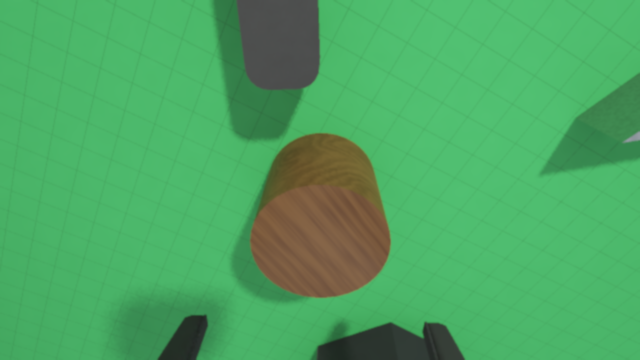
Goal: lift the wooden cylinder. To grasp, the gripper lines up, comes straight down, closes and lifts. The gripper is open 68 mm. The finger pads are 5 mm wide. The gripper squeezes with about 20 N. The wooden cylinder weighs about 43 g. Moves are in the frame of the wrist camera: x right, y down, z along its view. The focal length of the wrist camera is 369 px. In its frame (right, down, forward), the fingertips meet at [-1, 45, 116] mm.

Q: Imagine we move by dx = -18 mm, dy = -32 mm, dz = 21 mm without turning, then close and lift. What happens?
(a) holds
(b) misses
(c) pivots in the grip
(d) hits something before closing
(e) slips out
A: d

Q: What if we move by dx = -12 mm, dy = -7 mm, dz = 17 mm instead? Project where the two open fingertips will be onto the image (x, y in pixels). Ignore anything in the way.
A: [190, 282] and [378, 288]

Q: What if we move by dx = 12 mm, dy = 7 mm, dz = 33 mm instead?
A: [262, 307] and [430, 312]
